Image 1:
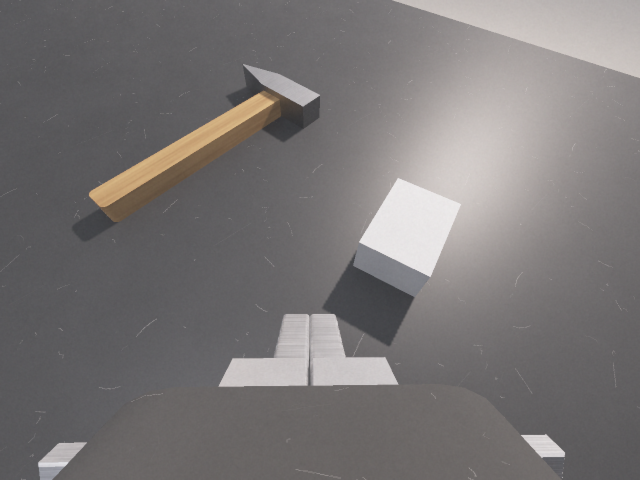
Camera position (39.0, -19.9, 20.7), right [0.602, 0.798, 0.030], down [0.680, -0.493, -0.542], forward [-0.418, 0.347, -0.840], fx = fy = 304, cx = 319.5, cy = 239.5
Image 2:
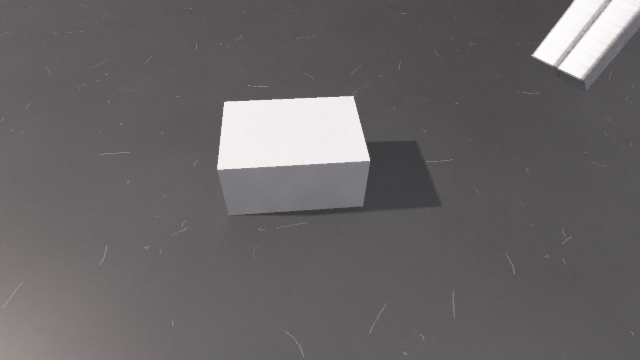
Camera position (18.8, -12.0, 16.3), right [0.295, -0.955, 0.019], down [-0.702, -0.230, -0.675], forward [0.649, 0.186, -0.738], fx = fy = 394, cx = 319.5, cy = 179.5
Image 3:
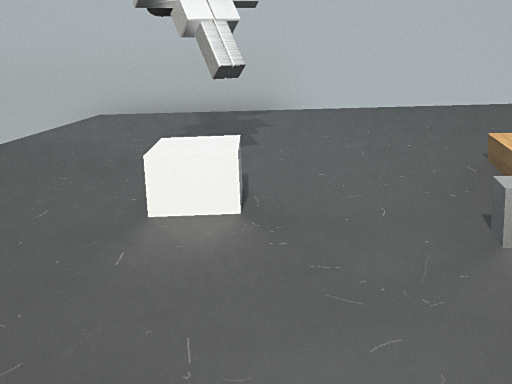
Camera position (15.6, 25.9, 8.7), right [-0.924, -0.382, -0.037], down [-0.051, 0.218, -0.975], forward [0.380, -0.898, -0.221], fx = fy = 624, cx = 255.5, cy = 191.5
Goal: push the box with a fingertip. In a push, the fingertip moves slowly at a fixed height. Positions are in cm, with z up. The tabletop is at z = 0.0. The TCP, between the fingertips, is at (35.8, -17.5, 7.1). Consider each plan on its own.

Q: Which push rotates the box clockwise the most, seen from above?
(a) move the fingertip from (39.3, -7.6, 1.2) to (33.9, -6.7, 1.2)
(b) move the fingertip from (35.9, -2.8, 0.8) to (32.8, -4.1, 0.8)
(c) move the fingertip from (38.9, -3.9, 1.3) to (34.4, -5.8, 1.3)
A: (a)
